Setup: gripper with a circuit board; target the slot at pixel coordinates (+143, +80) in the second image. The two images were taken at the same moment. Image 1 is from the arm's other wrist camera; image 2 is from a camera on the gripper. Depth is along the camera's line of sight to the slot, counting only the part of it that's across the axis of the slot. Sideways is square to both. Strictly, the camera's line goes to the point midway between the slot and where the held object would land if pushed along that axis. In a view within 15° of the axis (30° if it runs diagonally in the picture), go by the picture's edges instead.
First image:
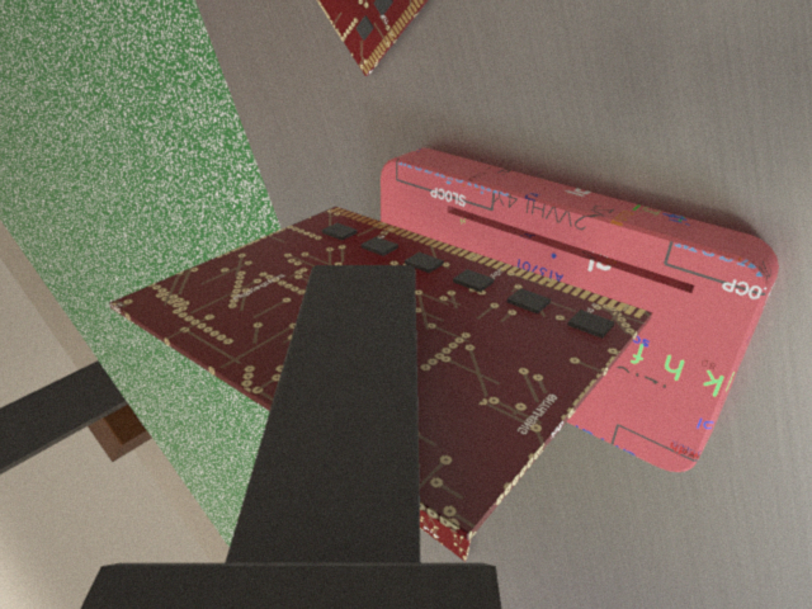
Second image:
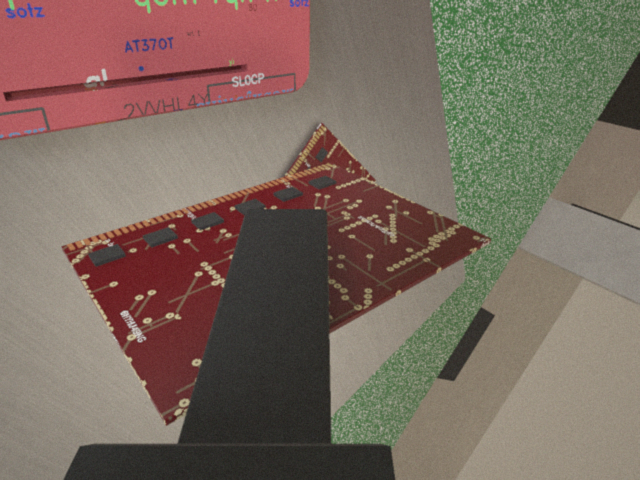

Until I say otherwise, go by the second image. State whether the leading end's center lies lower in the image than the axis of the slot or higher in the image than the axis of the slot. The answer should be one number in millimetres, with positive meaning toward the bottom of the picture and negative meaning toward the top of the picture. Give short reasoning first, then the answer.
Leading end at (218, 199), slot at (143, 80)
Gap along the axis ≈ 65.5 mm
Pushed straight in, it lands at (142, 143)
Its miss has a component of 61.6 px toward the bottom of the picture
Scale that way ≈ 2.54 px/mm
Offset = 61.6 / 2.54 = 24.3 mm
Answer: +24.3

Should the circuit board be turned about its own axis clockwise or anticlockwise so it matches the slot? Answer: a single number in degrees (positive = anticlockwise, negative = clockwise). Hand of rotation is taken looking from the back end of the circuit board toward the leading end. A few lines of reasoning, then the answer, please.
Across its leading end, its midline runs from (71, 245) to (325, 165)
Matched to the slot, that would run from (69, 241) to (325, 168)
So it's rolled about 1° anticlockwise
Answer: -1

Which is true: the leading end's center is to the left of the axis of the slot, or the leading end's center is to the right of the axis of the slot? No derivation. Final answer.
Left

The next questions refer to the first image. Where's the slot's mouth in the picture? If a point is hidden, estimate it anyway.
(556, 244)

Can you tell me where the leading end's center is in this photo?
(468, 252)

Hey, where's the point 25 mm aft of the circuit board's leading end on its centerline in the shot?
(405, 292)

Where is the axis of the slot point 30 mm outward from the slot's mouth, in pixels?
(512, 277)

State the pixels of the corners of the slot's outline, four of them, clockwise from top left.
(449, 205), (691, 284), (688, 292), (449, 213)

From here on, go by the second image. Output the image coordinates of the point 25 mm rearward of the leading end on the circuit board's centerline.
(260, 230)

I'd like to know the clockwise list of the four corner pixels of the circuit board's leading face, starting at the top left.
(70, 243), (325, 163), (325, 167), (71, 248)

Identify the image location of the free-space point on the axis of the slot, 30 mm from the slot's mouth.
(174, 96)

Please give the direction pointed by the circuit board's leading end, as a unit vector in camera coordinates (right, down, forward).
[-0.62, -0.42, 0.66]

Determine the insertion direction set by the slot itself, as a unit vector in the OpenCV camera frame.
[-0.62, -0.42, 0.66]

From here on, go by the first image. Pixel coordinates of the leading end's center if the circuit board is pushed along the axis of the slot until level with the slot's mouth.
(580, 181)
